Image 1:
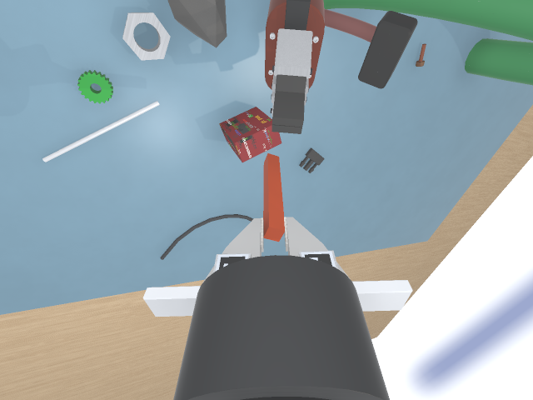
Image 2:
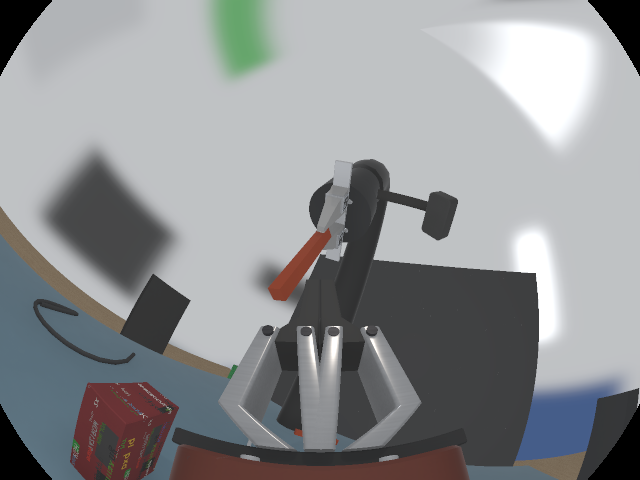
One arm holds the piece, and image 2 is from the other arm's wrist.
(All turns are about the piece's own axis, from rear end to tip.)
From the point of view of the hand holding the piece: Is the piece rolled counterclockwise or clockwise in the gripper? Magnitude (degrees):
Clockwise, 22.4 degrees
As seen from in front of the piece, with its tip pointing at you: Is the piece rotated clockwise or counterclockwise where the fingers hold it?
Counterclockwise
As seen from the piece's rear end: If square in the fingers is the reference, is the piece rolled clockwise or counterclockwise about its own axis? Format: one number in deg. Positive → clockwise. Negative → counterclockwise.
22.4
